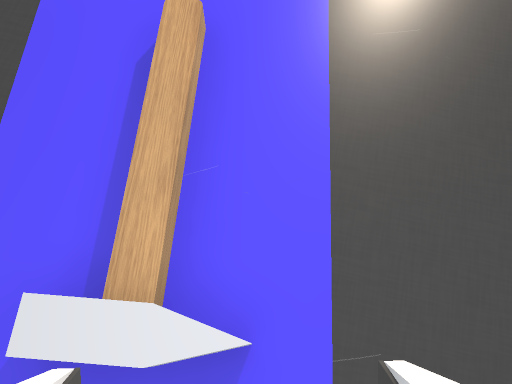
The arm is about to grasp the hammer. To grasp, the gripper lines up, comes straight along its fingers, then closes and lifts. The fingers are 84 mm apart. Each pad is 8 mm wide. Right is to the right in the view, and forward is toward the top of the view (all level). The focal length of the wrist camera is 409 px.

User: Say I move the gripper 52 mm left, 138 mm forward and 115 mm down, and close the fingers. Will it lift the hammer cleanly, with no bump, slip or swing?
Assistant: No

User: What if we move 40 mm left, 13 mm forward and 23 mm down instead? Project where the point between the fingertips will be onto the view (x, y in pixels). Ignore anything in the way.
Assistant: [118, 333]

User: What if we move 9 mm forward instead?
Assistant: [231, 341]

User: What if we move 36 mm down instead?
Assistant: [234, 371]
